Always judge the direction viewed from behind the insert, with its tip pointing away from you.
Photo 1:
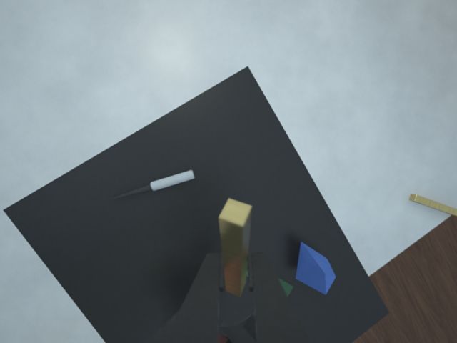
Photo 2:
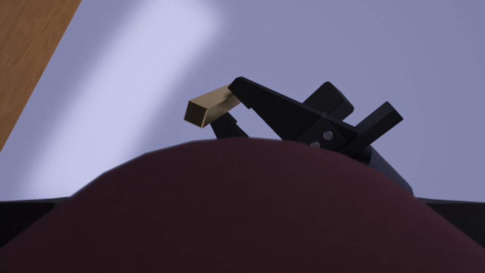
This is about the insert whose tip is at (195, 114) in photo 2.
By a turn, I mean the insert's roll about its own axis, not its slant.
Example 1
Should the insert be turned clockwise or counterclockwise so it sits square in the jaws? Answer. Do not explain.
counterclockwise
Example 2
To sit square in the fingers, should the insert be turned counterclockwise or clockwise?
counterclockwise
